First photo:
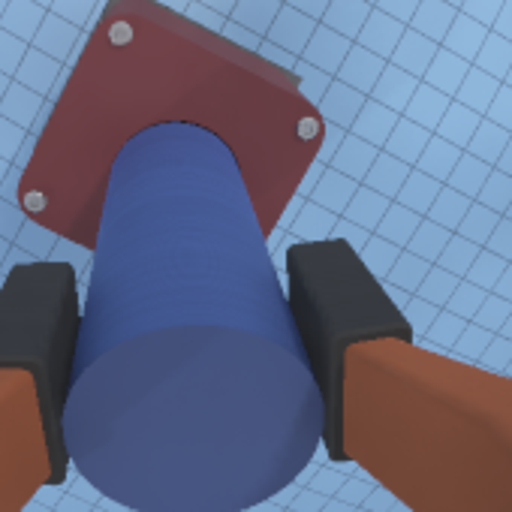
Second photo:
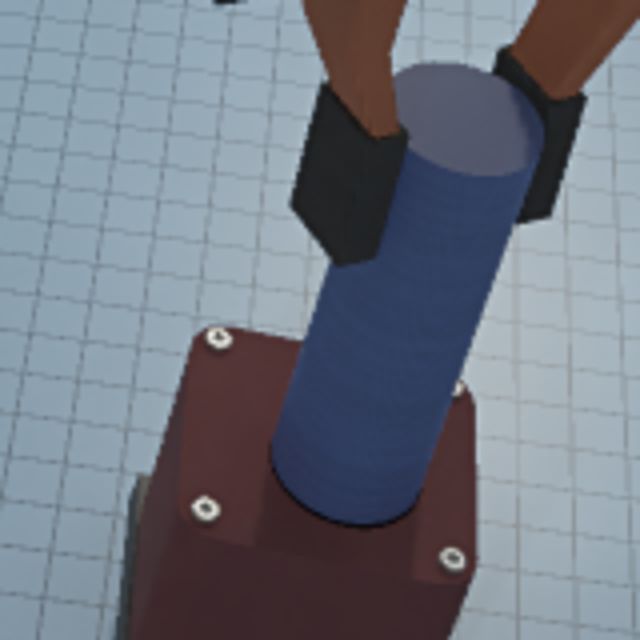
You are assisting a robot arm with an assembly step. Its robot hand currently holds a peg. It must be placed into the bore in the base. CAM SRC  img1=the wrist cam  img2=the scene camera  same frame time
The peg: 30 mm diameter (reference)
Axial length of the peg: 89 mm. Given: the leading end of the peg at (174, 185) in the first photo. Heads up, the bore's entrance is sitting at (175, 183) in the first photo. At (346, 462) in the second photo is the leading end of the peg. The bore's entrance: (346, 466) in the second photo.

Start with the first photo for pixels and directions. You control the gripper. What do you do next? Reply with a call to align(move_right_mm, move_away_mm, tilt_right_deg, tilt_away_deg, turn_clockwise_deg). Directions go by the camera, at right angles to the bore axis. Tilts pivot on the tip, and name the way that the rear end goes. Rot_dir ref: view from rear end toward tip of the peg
align(0.2, 0.1, 0, 0, 0)
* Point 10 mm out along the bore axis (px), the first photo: (176, 198)
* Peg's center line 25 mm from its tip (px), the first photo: (177, 226)
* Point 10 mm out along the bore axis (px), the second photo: (358, 430)
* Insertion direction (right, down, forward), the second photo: [-0.21, 0.84, 0.50]
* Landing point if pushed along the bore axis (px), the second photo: (345, 466)
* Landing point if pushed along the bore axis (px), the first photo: (174, 183)
